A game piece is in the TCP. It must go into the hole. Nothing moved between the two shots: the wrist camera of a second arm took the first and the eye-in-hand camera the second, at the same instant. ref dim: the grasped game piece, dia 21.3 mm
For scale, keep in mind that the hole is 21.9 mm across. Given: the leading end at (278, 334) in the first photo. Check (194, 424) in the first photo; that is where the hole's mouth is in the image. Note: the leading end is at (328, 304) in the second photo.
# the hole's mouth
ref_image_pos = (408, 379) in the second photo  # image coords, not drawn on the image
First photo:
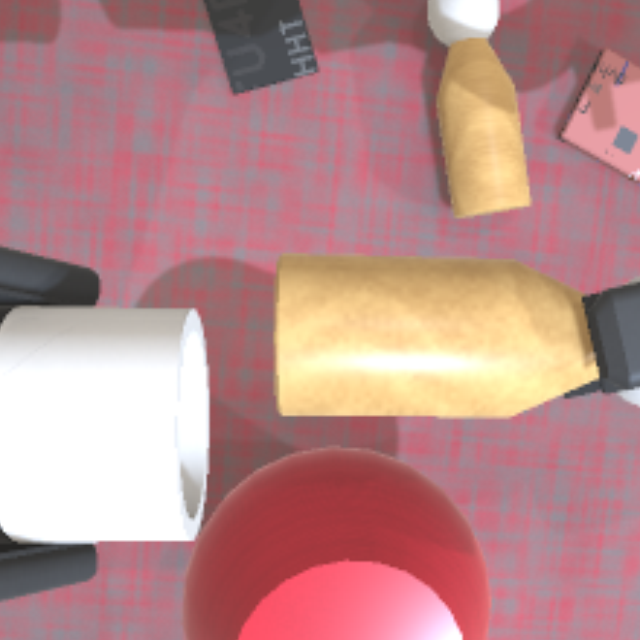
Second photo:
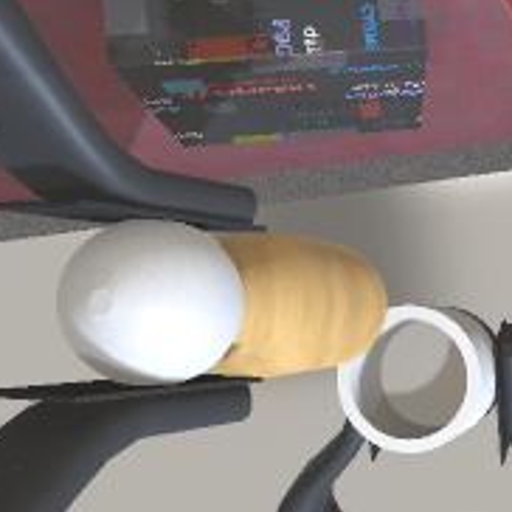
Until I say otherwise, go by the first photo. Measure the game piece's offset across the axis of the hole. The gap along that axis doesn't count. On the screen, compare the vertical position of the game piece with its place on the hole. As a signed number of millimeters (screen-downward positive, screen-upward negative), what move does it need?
+11 mm
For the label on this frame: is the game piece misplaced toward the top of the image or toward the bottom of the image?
Top
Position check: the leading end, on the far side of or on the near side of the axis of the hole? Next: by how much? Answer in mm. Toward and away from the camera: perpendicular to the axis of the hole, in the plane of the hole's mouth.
14 mm to the far side
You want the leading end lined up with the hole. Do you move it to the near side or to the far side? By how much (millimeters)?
14 mm to the near side
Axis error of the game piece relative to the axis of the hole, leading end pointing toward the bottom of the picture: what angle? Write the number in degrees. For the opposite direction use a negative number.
0
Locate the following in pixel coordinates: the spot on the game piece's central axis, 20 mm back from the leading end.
(429, 337)
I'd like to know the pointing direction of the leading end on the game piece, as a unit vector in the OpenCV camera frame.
[-0.99, -0.01, -0.10]
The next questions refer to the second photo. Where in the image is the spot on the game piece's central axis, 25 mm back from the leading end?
(263, 303)
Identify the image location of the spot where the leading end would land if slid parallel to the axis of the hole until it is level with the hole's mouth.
(346, 305)
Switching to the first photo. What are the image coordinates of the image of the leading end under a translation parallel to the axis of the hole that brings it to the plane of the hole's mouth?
(209, 333)
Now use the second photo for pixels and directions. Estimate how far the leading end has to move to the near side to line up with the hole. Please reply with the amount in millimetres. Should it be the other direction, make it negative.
10
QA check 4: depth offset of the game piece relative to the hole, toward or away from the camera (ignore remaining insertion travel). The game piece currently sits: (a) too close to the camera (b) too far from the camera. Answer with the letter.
b
